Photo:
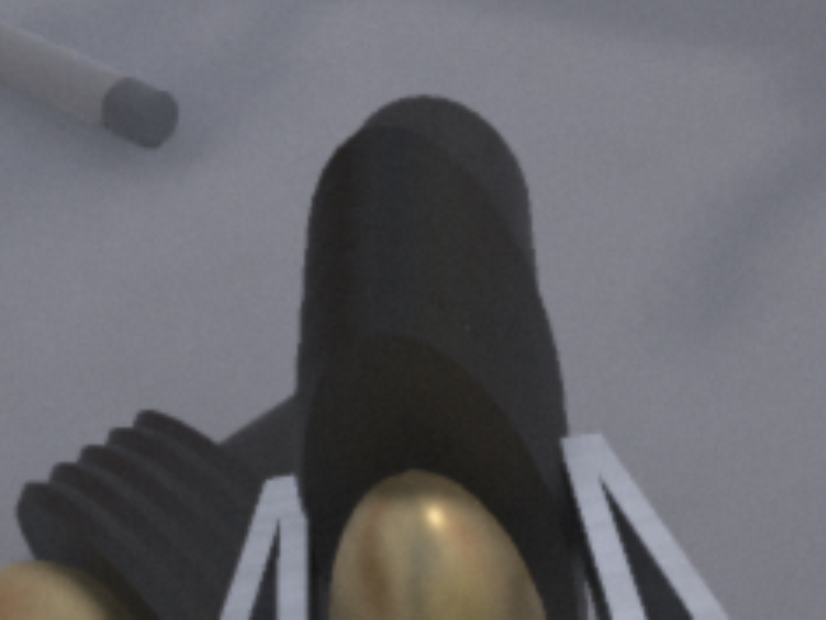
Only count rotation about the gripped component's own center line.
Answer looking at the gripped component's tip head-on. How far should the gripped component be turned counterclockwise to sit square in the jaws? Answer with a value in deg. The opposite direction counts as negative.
5

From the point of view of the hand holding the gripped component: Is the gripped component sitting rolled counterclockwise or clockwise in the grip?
counterclockwise
